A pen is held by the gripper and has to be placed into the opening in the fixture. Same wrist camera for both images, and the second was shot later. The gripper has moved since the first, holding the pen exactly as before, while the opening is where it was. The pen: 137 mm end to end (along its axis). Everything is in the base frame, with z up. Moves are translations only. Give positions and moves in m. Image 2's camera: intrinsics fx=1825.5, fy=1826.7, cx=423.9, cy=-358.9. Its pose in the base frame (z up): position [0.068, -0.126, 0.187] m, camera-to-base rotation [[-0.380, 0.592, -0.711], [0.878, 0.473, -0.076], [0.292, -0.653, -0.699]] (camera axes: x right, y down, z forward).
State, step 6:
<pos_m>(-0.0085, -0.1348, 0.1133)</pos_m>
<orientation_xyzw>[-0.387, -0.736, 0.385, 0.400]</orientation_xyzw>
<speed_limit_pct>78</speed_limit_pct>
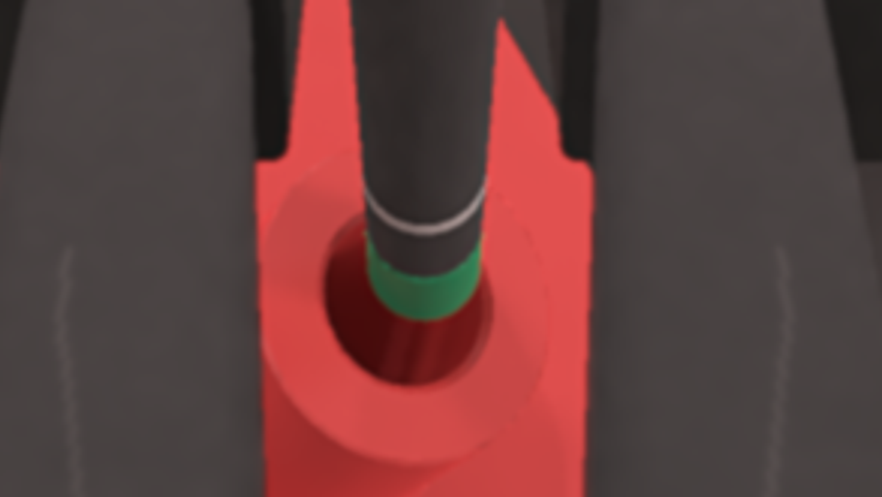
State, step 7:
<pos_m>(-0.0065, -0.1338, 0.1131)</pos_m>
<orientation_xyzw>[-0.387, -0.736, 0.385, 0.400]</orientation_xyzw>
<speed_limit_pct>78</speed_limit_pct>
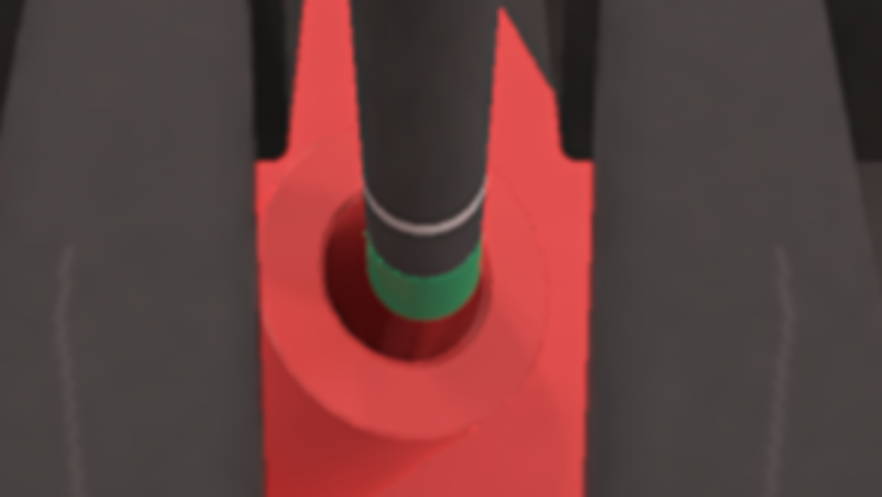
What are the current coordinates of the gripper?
(-0.0065, -0.1338, 0.1131)
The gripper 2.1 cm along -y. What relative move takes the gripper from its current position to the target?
(0.0000, -0.0210, 0.0000)
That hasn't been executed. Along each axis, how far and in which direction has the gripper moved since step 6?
(0.0020, 0.0010, -0.0002)
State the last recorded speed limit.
78%
